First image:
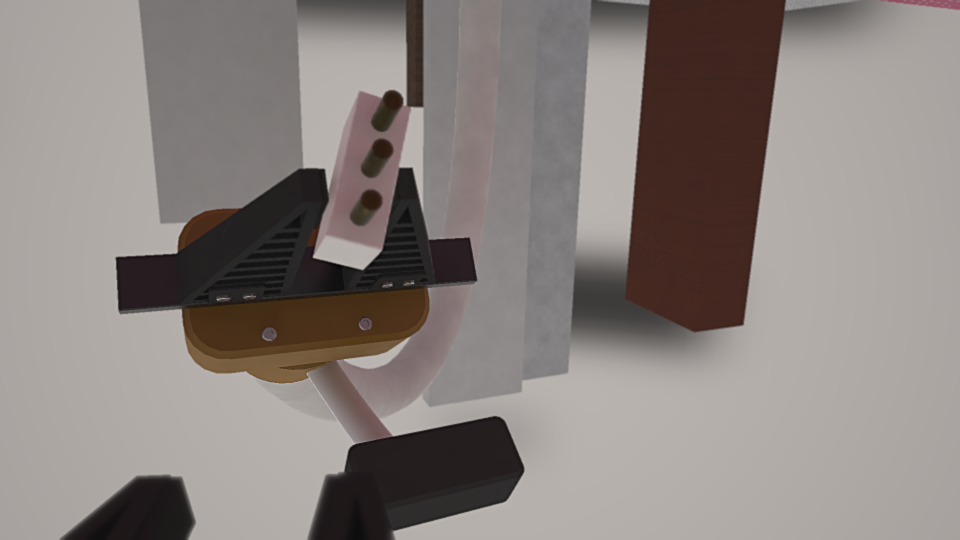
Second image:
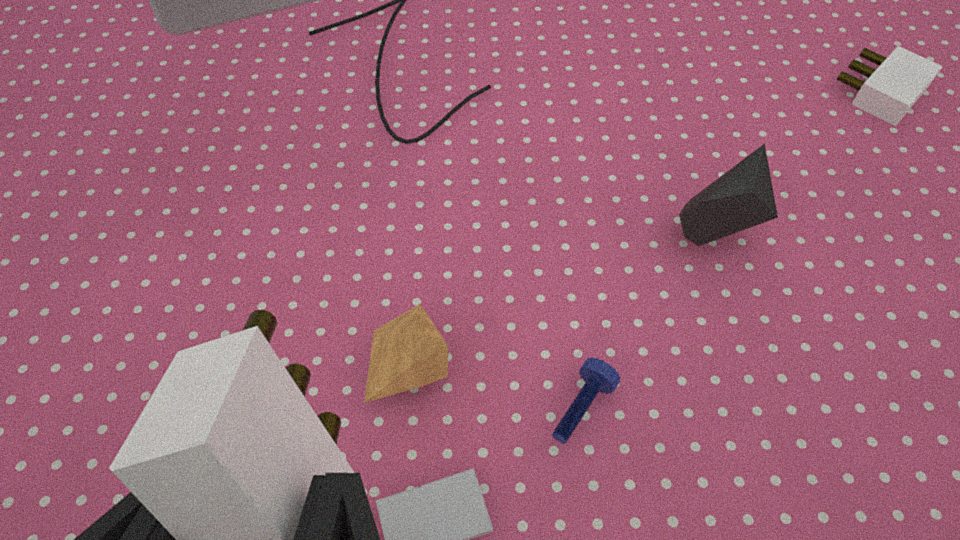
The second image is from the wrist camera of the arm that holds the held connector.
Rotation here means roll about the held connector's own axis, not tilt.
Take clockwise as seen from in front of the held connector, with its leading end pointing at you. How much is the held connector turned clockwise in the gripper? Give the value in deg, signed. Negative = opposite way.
+18
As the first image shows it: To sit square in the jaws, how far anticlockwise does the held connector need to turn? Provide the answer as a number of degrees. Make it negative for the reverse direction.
+18
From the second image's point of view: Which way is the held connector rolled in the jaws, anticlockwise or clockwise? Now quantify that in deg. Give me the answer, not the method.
anticlockwise, 18°
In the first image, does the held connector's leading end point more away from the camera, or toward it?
toward
